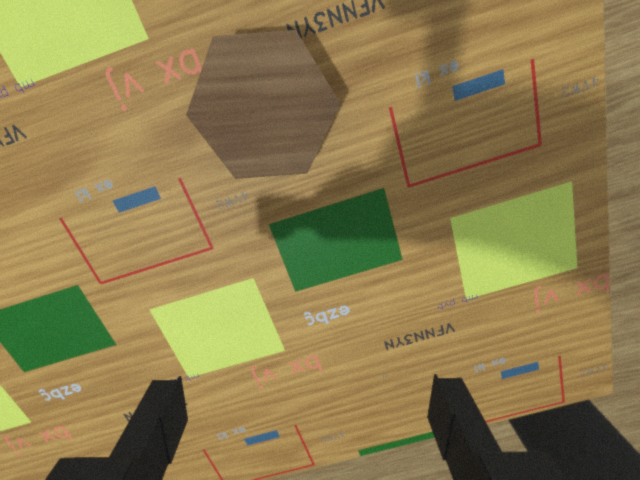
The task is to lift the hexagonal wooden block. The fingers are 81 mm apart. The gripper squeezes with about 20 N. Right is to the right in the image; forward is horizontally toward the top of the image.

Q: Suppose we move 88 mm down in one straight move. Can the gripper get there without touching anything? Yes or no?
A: Yes

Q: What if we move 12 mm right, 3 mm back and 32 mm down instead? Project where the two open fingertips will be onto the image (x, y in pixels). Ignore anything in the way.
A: (239, 343) and (432, 342)

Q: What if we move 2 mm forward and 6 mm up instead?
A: (177, 410) and (437, 407)
